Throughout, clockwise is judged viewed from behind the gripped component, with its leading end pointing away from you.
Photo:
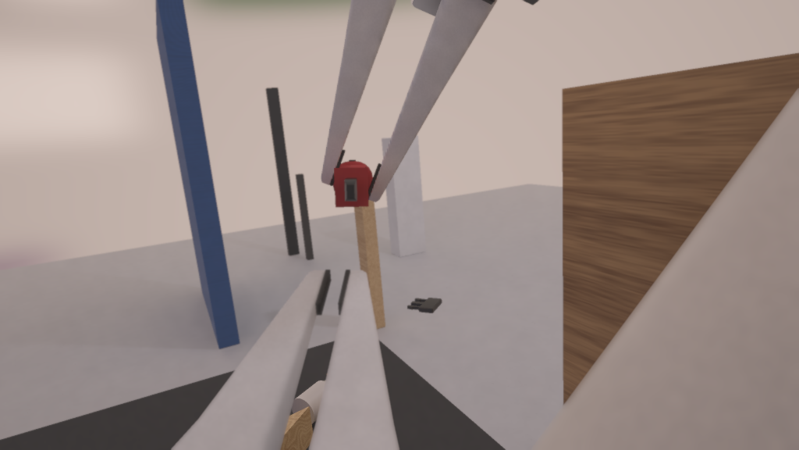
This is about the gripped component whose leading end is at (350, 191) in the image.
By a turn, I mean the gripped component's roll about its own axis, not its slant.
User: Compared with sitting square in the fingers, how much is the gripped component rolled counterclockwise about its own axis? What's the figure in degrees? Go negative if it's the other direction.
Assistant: -22
